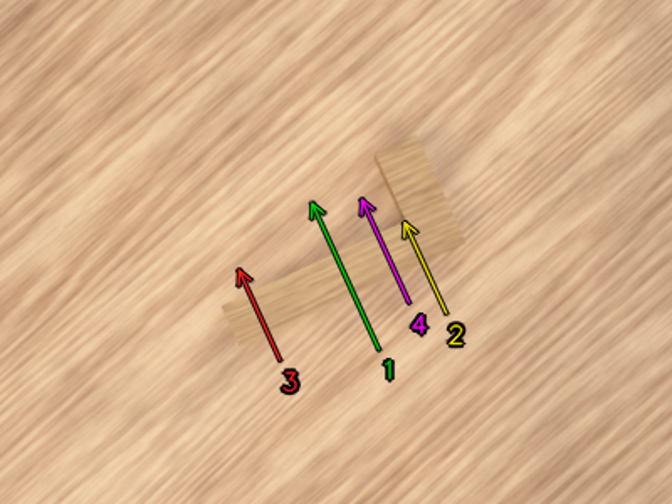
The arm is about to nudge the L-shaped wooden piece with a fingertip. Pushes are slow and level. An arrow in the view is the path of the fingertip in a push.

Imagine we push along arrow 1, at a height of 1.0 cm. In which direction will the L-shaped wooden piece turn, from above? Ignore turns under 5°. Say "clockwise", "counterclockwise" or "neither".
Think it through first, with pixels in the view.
The push goes from (378, 349) to (312, 203).
In the view, it goes mostly up.
The center of mass is at (359, 252).
The push's line passes left of the center of mass.
Pushing up, left of the center of mass, turns it clockwise.
Answer: clockwise
